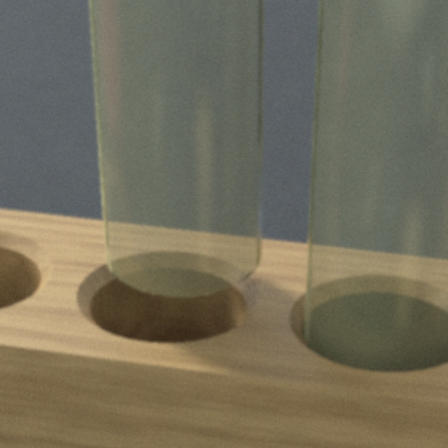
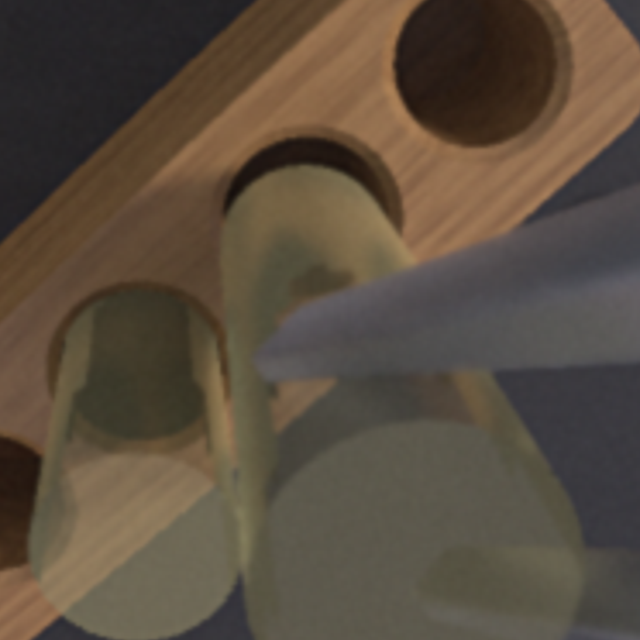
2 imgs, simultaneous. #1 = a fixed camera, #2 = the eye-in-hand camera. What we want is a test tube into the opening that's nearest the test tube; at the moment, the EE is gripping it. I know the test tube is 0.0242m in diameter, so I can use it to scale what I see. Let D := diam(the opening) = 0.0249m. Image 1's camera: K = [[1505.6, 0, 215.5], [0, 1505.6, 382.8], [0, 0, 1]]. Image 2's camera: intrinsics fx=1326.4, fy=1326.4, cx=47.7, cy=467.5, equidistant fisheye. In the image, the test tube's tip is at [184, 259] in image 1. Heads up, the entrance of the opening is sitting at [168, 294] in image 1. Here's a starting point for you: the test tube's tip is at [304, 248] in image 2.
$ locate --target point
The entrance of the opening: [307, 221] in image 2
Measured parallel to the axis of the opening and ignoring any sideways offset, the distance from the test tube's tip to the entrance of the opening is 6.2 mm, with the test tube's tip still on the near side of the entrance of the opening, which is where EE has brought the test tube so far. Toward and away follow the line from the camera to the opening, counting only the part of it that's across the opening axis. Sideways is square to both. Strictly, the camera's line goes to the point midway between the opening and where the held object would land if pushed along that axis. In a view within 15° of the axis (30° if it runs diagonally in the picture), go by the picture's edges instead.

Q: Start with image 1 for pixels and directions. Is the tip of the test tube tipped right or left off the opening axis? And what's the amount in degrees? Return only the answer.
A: 1° right
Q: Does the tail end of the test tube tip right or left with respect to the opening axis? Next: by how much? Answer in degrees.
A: 1° left
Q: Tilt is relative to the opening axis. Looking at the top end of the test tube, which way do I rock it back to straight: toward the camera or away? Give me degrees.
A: Away from the camera, 3°
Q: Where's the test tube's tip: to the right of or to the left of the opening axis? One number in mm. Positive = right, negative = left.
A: 2.5
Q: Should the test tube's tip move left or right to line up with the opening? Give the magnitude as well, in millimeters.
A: 2.5 mm left
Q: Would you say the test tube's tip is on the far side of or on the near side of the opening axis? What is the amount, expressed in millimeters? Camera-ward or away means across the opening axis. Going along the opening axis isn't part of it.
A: 0.4 mm to the far side
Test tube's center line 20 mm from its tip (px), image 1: [180, 143]
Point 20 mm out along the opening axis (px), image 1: [166, 179]
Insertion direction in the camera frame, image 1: [-0.01, 0.83, 0.55]
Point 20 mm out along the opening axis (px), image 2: [324, 258]
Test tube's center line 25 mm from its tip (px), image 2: [320, 293]
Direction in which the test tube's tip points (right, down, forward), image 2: [0.10, -0.38, 0.92]
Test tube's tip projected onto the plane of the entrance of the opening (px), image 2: [299, 237]
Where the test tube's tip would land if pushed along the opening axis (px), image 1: [184, 293]
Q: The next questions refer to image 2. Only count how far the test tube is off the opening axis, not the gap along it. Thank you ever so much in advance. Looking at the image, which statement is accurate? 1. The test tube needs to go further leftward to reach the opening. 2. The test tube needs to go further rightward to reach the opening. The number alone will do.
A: 2
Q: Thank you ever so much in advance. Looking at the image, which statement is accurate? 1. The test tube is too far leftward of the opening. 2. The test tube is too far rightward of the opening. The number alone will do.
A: 1
